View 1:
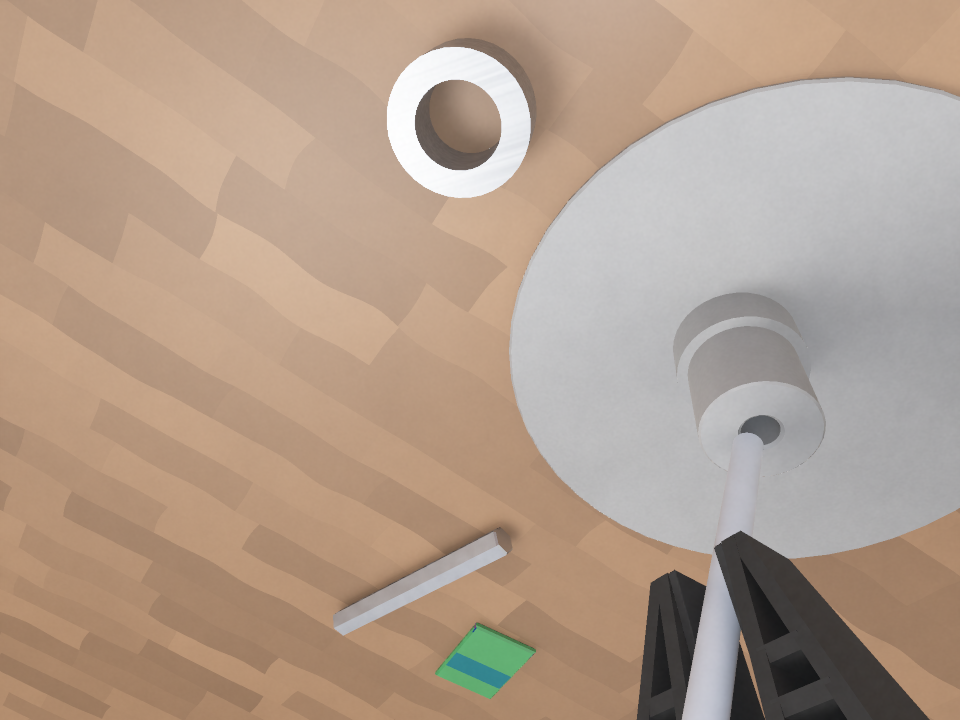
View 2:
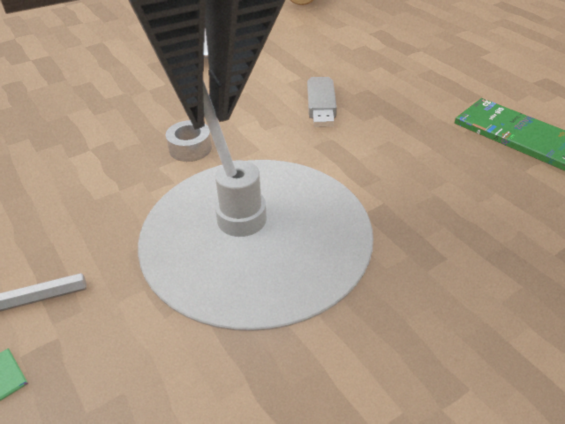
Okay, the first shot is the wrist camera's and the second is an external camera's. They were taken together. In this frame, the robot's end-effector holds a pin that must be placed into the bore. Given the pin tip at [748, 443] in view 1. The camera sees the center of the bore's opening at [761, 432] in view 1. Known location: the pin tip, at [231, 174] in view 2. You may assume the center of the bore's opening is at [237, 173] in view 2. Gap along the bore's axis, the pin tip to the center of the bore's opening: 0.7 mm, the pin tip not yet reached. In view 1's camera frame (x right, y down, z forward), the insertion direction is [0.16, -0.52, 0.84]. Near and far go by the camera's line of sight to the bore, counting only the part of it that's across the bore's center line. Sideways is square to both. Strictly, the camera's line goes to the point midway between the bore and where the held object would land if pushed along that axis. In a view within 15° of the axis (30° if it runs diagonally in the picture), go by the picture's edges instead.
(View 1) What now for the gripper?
Swing the pin's rear end 13° to the right and 6° further from the camera, pivoting on its tip. Shift the pin 2 mm to the right and 1 mm nearer to the camera. Then guide it straight in.
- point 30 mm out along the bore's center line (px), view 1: [803, 571]
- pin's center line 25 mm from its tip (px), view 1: [732, 545]
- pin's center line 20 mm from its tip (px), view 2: [217, 136]
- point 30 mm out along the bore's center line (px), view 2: [231, 117]
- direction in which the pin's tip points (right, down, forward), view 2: [0.24, 0.78, 0.58]
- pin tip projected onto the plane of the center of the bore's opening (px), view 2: [231, 175]
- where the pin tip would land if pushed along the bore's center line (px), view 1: [747, 441]
